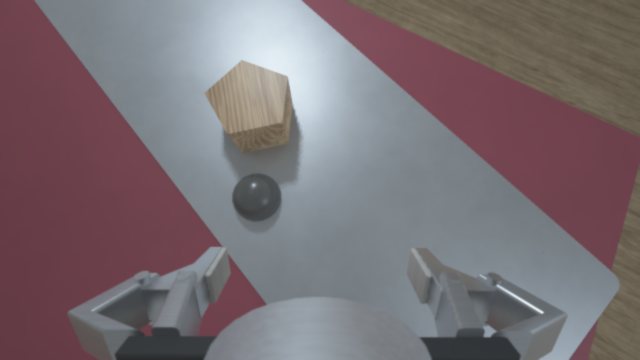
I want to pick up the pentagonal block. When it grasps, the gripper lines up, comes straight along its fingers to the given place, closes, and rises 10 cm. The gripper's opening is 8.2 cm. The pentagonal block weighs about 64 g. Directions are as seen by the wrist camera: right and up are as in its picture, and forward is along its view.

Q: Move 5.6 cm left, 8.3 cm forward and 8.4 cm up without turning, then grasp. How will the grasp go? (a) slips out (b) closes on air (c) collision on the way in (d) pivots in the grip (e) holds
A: e

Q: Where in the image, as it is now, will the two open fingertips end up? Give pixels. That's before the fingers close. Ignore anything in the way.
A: (198, 121) and (300, 122)

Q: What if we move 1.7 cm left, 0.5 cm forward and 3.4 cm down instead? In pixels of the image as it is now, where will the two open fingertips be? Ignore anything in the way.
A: (198, 327) and (369, 328)

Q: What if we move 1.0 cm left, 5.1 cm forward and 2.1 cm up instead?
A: (243, 203) and (365, 204)

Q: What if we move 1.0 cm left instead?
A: (207, 260) and (385, 260)

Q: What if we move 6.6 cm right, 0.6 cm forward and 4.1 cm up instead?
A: (370, 171) and (540, 172)
